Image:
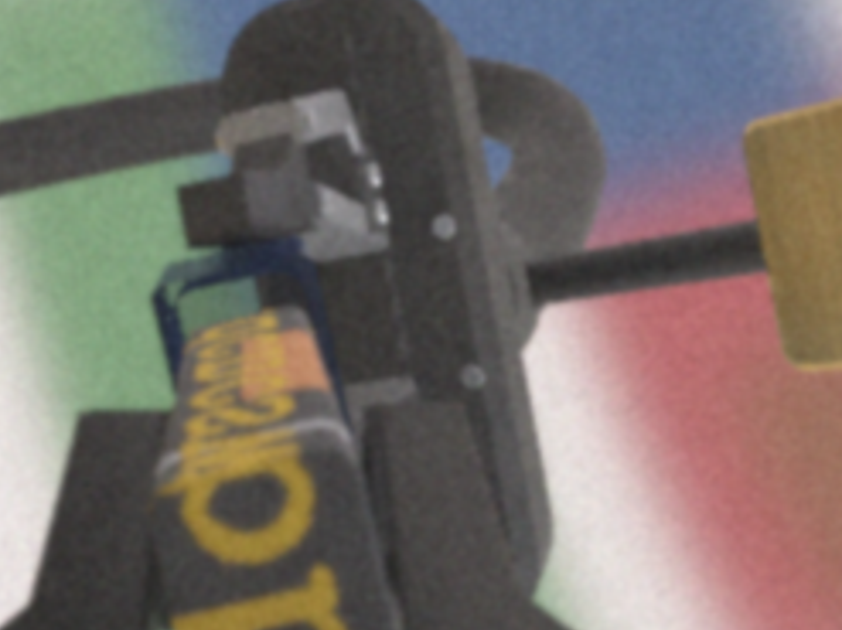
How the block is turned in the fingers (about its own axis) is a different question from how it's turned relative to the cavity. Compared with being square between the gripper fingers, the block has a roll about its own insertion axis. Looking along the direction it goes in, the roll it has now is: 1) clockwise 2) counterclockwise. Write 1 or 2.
2
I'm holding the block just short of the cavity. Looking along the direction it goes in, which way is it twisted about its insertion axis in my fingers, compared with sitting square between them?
Counterclockwise
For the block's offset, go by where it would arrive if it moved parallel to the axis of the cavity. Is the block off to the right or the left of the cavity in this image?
The right
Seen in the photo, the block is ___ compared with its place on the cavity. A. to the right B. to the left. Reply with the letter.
A
